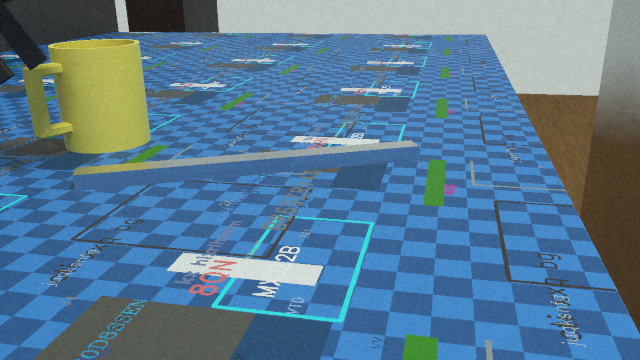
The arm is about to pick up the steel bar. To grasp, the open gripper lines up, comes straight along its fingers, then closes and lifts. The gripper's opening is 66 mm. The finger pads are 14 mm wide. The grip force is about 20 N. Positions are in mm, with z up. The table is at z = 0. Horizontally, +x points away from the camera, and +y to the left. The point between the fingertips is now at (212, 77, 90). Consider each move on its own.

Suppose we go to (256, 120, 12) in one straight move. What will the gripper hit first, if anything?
Nothing

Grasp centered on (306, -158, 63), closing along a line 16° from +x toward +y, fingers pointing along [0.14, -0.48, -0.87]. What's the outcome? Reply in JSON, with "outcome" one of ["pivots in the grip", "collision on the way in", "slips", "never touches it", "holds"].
{"outcome": "never touches it"}

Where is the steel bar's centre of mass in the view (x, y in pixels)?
(255, 163)

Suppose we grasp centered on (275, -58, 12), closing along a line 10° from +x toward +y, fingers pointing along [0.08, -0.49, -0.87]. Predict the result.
It's held firmly, and lifts cleanly.

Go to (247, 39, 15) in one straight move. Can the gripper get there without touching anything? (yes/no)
yes

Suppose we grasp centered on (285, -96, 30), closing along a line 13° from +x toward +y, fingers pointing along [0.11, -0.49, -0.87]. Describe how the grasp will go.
The fingers miss it, and close on air.
